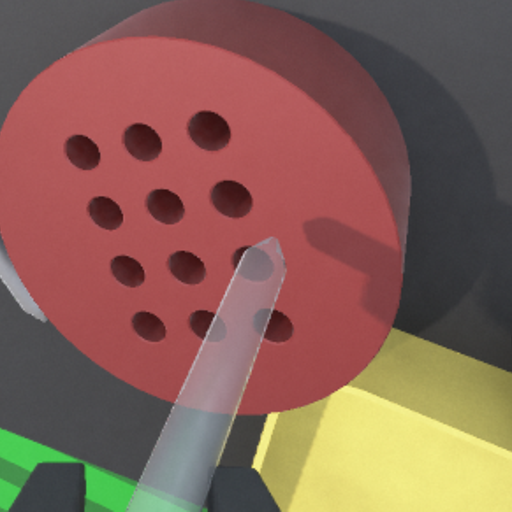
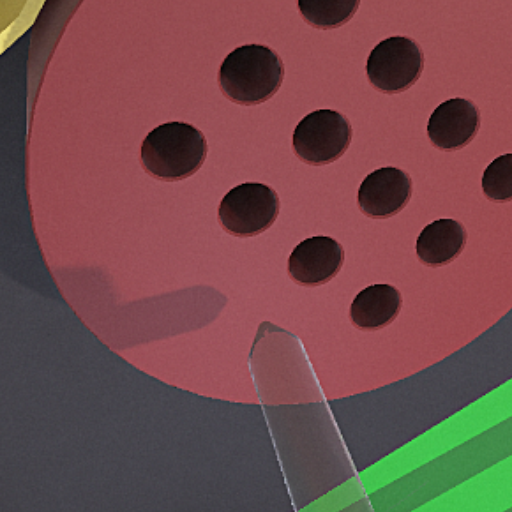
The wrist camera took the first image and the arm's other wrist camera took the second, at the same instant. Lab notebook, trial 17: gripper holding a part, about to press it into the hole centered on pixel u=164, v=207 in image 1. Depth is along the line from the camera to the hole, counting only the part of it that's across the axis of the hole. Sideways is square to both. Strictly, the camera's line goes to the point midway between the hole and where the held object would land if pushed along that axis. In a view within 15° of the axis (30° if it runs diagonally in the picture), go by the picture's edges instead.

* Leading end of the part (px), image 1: [273, 241]
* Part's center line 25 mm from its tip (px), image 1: [243, 315]
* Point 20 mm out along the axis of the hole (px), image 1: [133, 249]
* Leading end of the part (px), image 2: [265, 326]
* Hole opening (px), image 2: [384, 192]
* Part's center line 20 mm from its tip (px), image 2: [292, 399]
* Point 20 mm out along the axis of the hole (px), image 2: [424, 248]
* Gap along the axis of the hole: 11.2 mm
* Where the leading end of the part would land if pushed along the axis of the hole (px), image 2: [251, 290]
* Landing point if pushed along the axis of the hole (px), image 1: [283, 216]
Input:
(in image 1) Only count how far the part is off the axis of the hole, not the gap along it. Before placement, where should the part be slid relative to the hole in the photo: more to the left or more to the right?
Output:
It should be slid more to the left.
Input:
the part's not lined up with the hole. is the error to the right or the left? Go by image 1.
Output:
to the right
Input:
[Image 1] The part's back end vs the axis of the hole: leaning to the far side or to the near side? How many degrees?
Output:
3° to the far side
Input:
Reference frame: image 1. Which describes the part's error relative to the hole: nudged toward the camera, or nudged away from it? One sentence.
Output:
It's nudged toward the camera.
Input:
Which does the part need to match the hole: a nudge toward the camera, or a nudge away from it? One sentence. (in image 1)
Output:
It needs a nudge away from the camera.
